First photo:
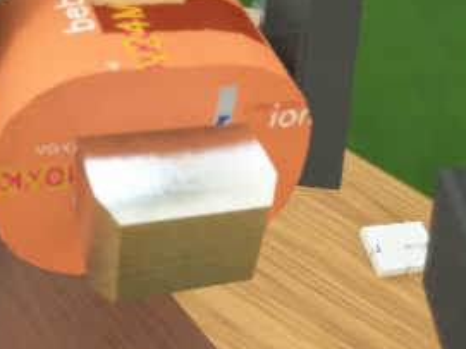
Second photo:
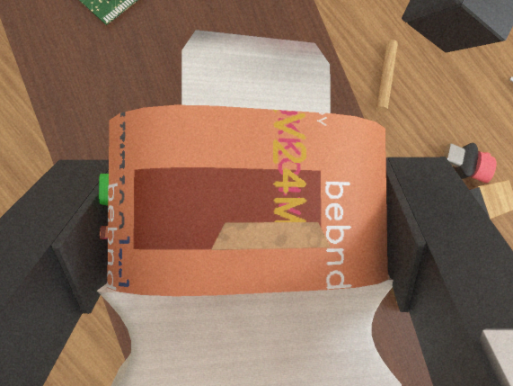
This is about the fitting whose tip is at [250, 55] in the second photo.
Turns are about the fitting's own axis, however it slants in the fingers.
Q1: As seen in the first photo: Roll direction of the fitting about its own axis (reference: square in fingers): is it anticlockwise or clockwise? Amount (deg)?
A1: 14 degrees anticlockwise
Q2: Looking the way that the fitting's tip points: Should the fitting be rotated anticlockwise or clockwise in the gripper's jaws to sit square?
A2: anticlockwise
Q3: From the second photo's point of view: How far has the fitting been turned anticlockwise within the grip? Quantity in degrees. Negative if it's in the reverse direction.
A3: -14
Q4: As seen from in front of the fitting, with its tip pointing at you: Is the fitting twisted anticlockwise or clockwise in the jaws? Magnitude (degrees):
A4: 14 degrees anticlockwise
